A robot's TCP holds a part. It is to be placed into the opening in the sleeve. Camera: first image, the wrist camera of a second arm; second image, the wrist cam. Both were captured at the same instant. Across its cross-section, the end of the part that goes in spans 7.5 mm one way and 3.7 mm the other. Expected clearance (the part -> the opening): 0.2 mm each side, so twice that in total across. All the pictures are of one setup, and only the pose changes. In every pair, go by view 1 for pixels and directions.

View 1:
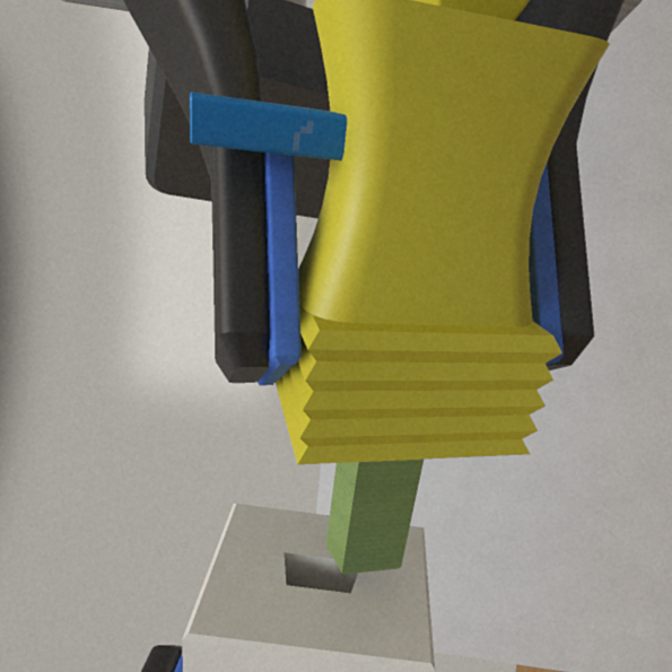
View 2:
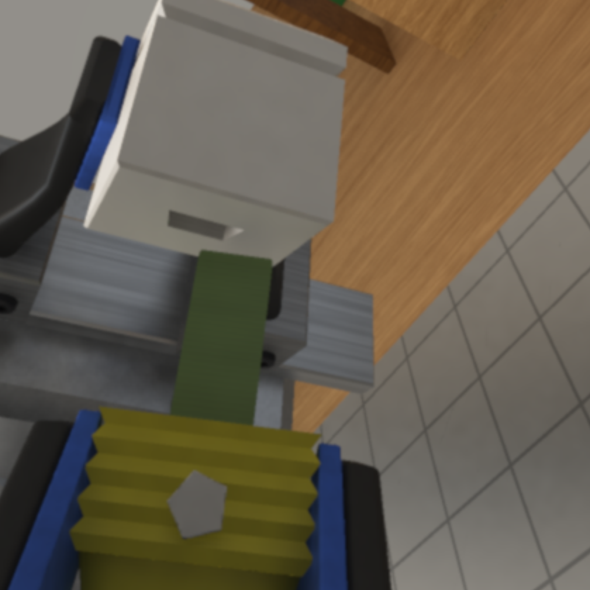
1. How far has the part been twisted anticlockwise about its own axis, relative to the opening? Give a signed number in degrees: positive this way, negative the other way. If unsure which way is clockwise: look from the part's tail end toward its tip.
17
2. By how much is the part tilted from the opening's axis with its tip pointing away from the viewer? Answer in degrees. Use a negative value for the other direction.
-1
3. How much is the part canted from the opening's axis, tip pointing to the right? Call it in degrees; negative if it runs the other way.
0

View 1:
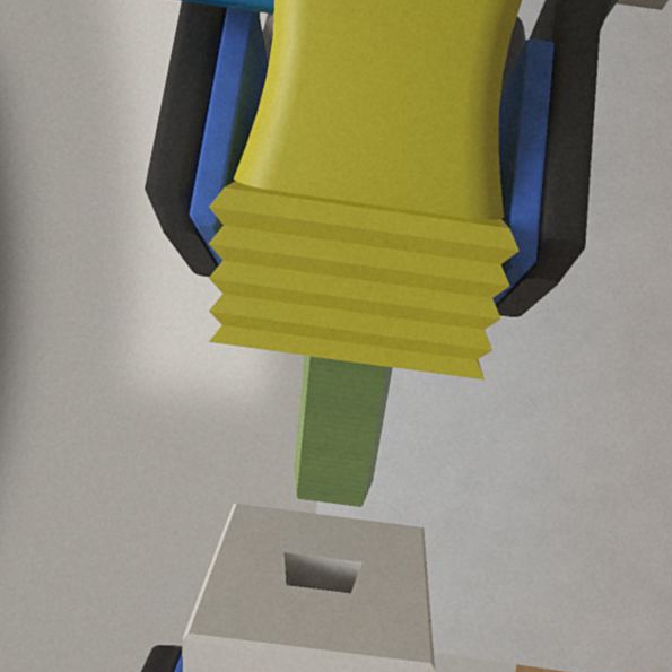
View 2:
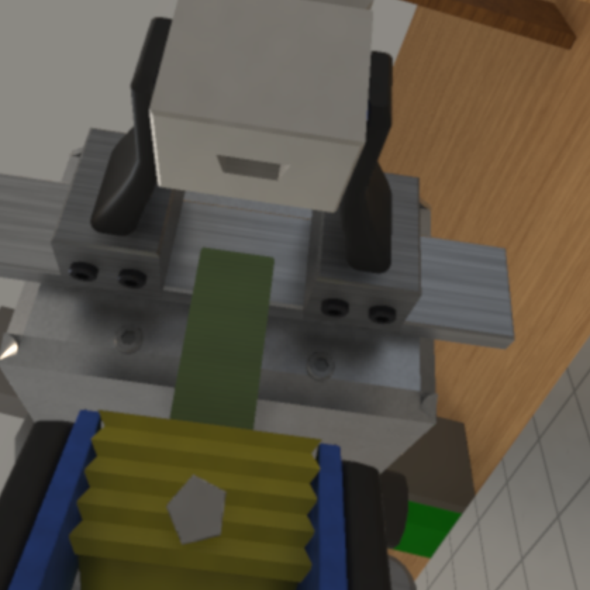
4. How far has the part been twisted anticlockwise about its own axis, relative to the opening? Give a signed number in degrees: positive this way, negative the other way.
0
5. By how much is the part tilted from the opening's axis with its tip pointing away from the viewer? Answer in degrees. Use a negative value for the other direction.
0
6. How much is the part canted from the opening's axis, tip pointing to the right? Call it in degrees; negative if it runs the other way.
0

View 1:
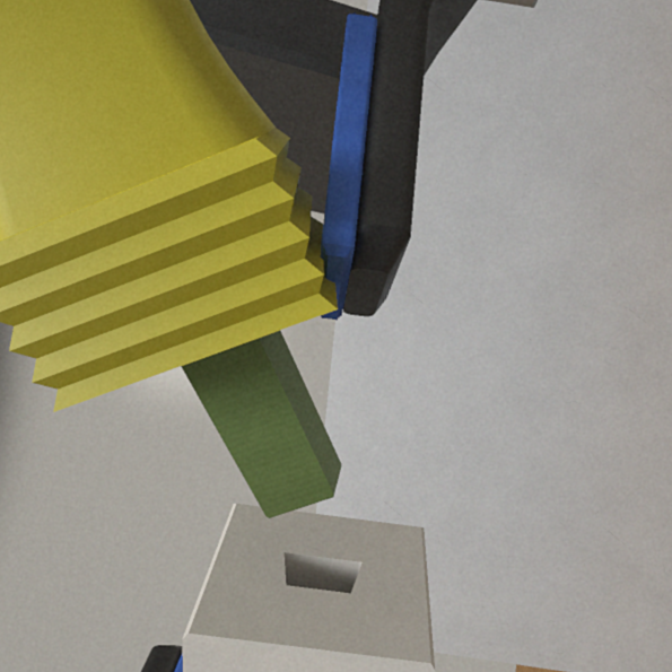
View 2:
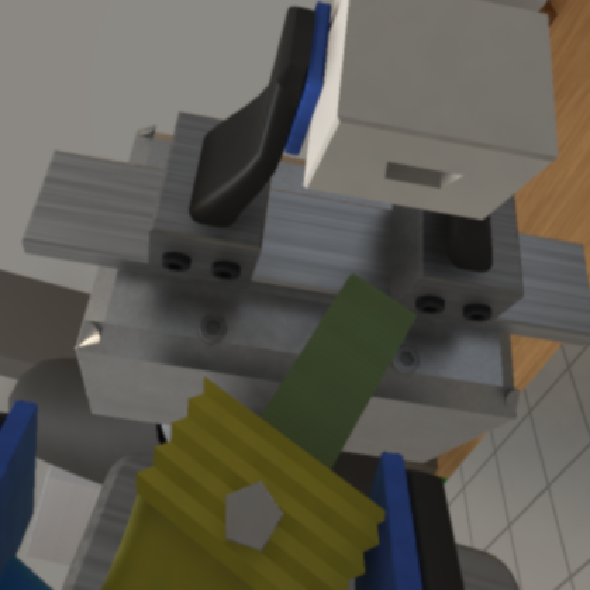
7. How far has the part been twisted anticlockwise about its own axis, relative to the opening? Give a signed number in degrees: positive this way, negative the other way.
7
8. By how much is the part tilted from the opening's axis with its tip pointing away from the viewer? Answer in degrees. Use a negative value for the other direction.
1
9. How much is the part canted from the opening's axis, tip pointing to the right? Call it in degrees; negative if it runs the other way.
27

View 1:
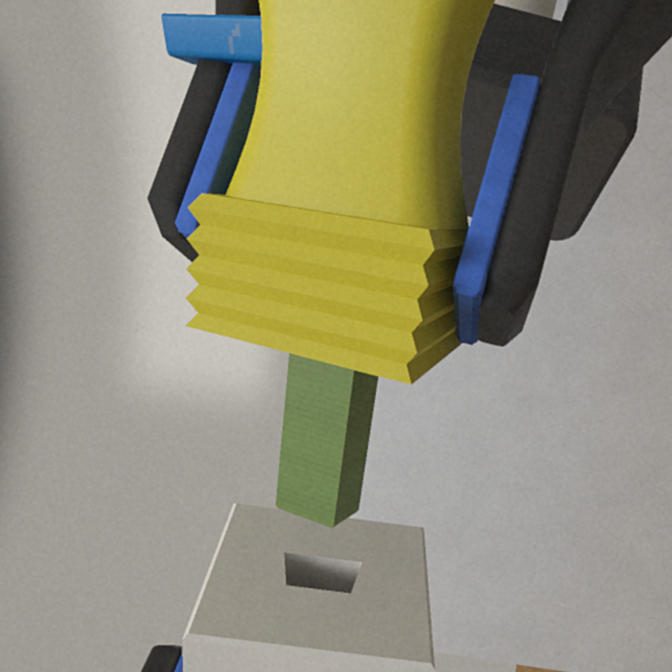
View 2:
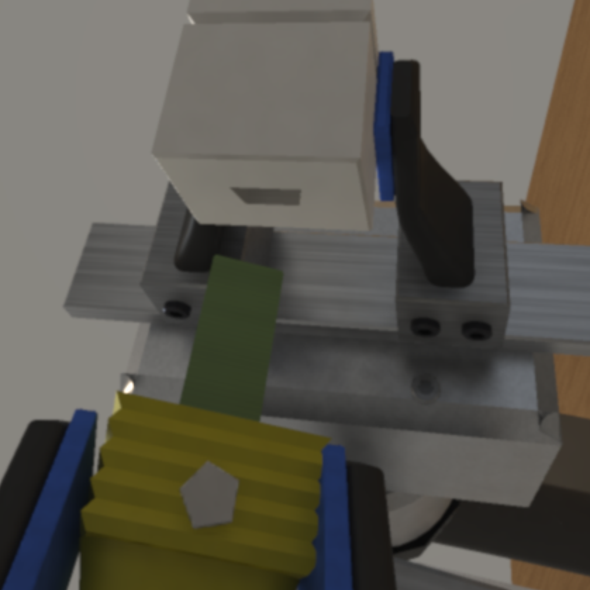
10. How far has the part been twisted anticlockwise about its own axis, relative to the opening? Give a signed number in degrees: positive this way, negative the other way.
-22
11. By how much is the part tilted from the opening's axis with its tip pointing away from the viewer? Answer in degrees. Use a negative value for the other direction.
-8
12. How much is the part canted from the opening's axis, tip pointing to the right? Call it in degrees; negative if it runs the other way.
0

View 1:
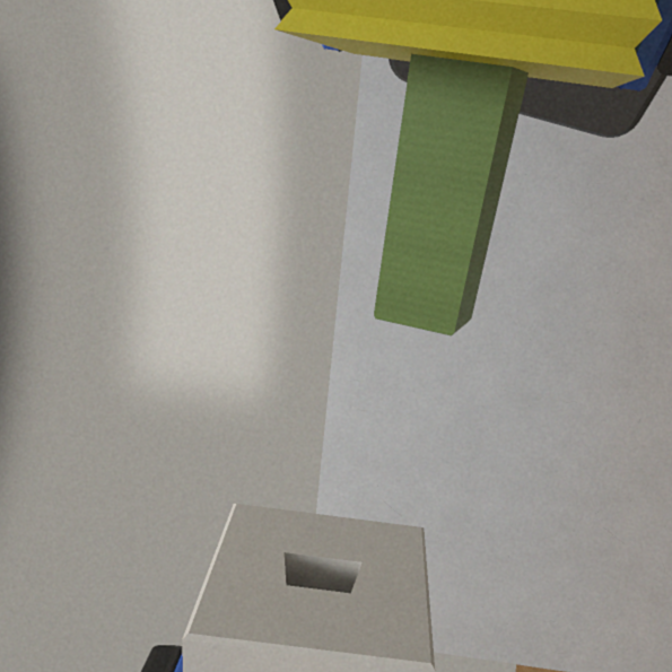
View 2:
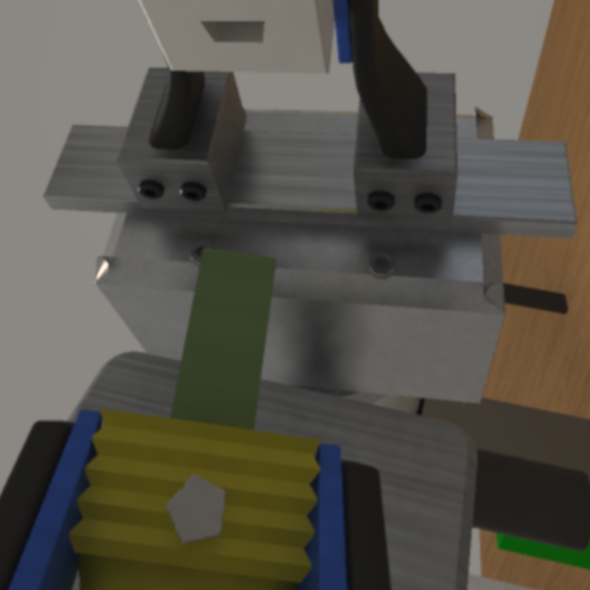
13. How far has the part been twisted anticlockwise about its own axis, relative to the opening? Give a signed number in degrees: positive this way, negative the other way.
-14
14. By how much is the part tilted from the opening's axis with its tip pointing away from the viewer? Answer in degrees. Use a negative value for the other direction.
0
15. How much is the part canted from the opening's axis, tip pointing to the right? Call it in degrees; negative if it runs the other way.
0
